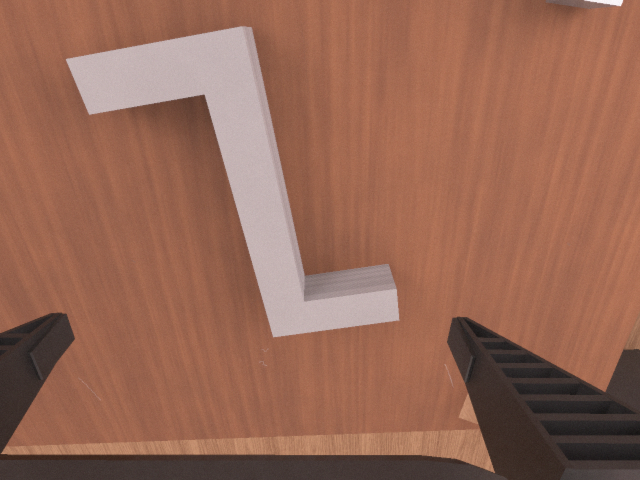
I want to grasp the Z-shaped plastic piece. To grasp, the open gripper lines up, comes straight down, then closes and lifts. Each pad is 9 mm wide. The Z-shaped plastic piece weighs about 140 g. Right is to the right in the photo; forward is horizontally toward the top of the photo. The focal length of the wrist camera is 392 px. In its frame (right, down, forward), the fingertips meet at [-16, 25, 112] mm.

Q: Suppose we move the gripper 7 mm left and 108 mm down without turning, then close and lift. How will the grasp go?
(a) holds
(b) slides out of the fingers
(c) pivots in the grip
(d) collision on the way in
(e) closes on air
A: a
